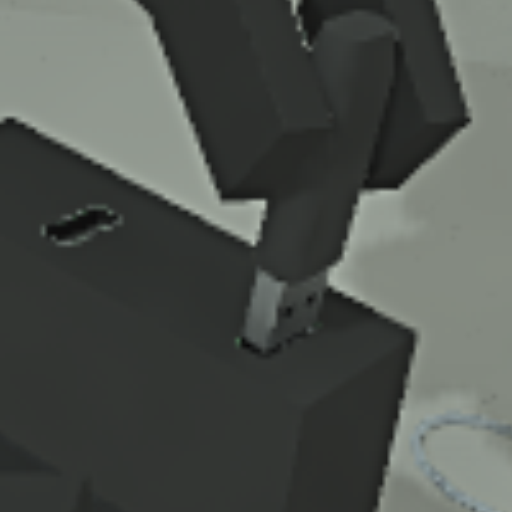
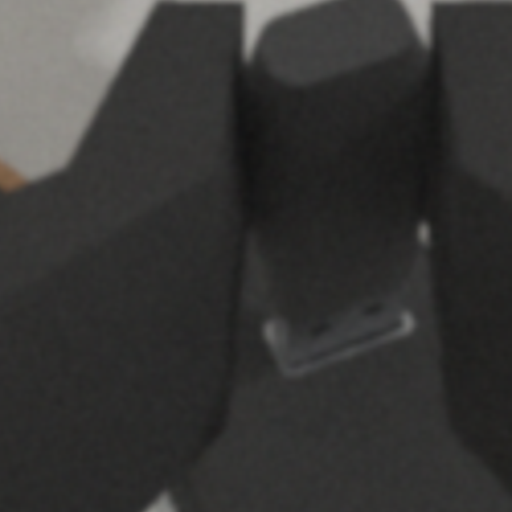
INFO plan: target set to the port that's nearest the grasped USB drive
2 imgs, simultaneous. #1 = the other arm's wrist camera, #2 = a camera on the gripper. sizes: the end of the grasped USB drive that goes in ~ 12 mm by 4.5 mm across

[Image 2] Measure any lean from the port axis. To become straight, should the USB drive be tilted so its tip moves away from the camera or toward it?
It should be tilted so its tip moves away from the camera.

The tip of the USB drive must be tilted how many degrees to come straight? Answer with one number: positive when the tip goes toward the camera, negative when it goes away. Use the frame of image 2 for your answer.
-2°

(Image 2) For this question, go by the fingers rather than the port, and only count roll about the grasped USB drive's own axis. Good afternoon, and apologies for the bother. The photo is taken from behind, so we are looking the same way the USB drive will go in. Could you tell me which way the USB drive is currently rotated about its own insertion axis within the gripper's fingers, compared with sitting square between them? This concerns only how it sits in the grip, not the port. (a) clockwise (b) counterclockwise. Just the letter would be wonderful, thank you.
b

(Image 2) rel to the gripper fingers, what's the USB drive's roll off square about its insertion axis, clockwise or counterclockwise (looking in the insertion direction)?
counterclockwise

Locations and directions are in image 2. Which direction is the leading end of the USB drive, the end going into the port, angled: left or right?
right

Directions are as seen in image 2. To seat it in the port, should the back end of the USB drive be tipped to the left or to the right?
right

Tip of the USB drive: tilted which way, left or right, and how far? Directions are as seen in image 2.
4° to the right
